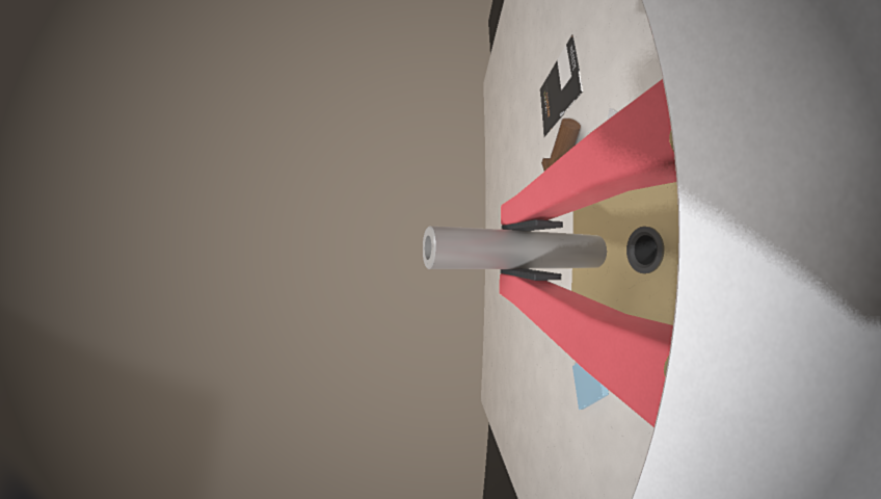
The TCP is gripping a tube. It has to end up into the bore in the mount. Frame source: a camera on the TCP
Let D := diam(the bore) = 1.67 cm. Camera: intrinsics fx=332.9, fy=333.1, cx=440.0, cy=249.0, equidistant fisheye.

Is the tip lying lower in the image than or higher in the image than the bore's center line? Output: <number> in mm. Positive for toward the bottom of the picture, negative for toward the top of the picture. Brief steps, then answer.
Tip at (595, 251), bore at (643, 249)
Gap along the axis ≈ 37.7 mm
Pushed straight in, it lands at (640, 252)
Its miss has a component of 2.8 px toward the bottom of the picture
Scale that way ≈ 1.82 px/mm
Offset = 2.8 / 1.82 = 1.5 mm
Answer: 1.5

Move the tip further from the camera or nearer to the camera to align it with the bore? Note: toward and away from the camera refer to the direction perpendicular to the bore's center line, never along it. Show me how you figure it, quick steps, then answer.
Tip at (595, 251), bore at (643, 249)
Gap along the axis ≈ 37.7 mm
Pushed straight in, it lands at (640, 252)
Its miss has a component of 2.6 px further from the camera
Scale that way ≈ 1.37 px/mm
Offset = 2.6 / 1.37 = 1.9 mm
Answer: Nearer

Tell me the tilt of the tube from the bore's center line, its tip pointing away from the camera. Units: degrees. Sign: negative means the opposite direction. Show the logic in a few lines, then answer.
Tip at (595, 251)
50 mm back along its center line: (507, 249)
If it were straight, that would be at (507, 249)
The difference has a component of 0.0 px further from the camera
At about 1.22 px/mm, that's 0.0 / 1.22 = 0.0 mm
Its rear end leans asin(0.0 / 50) = 0° that way
Answer: 0

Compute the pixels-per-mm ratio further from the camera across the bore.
1.4

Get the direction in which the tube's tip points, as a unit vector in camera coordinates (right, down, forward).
[0.95, 0.02, 0.32]
